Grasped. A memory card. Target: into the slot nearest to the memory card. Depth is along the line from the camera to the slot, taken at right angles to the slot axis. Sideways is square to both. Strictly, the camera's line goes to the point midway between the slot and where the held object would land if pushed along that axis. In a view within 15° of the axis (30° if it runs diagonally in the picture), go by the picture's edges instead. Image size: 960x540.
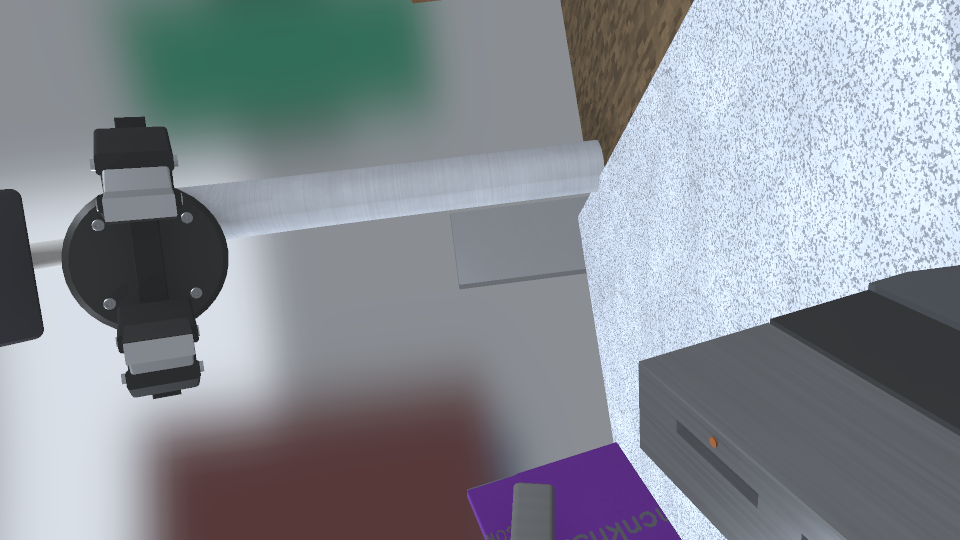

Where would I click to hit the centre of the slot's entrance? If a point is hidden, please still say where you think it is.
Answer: [713, 460]
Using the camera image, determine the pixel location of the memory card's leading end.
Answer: [647, 492]
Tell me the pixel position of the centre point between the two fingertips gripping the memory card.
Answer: [533, 517]
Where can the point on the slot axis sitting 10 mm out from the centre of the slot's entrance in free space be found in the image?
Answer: [669, 476]
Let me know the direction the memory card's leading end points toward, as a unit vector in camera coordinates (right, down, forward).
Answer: [0.94, -0.22, 0.27]
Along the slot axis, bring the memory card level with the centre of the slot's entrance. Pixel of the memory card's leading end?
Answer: [716, 467]
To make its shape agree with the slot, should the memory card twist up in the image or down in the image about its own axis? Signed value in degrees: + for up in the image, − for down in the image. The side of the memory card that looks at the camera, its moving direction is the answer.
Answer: 13
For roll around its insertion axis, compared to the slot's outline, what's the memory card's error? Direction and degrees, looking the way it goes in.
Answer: Clockwise 13°
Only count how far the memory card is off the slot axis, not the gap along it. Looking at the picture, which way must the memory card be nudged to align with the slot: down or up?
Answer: Up
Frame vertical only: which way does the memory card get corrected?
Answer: Toward the top
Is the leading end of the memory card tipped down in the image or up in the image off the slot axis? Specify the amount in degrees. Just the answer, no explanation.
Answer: 1 deg down
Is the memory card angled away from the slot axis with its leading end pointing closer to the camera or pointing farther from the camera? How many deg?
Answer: 0 deg
